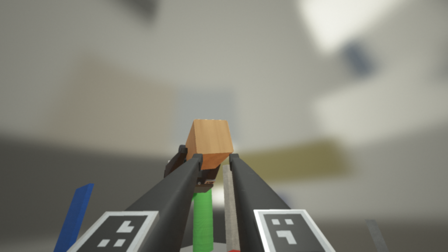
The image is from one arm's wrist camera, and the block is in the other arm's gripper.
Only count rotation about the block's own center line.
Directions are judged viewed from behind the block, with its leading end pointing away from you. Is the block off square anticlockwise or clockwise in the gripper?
clockwise
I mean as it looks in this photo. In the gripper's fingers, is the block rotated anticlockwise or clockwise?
anticlockwise
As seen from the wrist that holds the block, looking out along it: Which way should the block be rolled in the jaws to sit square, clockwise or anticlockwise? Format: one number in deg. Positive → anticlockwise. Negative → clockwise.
+7
